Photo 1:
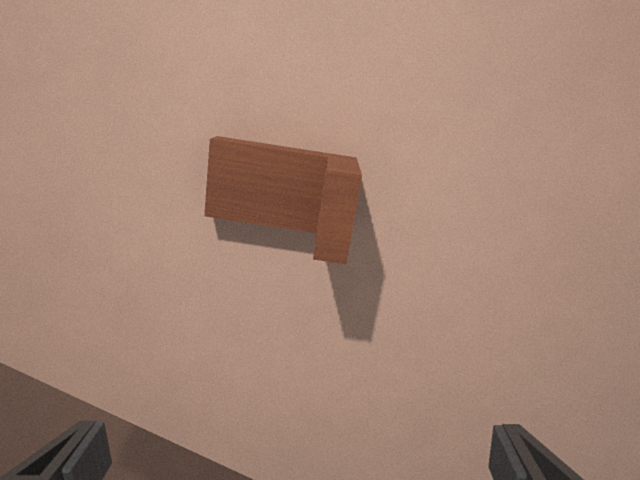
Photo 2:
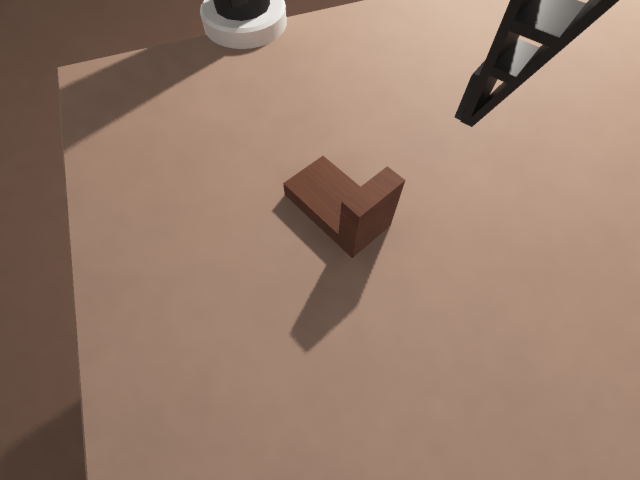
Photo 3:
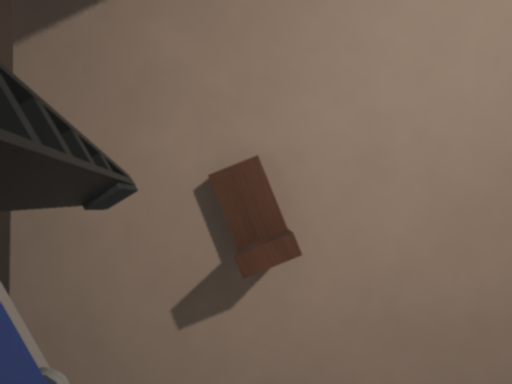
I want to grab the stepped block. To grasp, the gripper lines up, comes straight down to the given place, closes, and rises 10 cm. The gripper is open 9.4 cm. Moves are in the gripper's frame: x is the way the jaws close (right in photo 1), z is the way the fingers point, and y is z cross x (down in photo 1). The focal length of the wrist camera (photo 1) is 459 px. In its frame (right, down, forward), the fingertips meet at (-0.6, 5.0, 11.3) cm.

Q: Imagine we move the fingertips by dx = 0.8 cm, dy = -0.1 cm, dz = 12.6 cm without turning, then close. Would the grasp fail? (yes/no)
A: yes

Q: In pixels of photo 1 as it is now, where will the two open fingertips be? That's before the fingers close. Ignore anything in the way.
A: (240, 258) and (426, 257)

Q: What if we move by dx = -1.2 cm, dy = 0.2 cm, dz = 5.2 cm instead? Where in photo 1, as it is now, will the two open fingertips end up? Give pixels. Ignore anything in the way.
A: (143, 342) and (406, 342)

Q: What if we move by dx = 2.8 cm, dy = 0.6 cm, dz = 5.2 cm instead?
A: (256, 350) and (521, 351)
